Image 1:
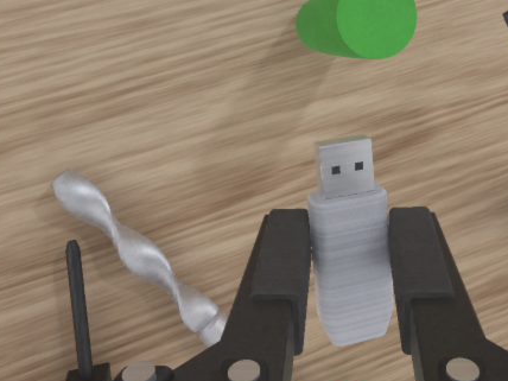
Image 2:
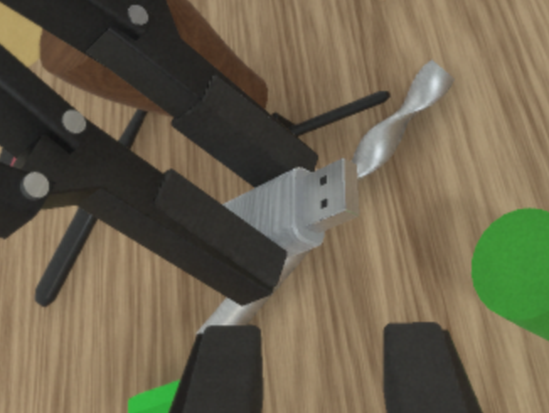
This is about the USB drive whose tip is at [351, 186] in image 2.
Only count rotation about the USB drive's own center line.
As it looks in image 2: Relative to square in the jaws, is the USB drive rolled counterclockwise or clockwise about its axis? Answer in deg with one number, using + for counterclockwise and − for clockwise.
18

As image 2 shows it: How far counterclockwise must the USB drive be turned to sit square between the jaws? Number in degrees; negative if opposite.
-18

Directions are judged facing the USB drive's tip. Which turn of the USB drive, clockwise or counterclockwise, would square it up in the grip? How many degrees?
clockwise, 18 degrees
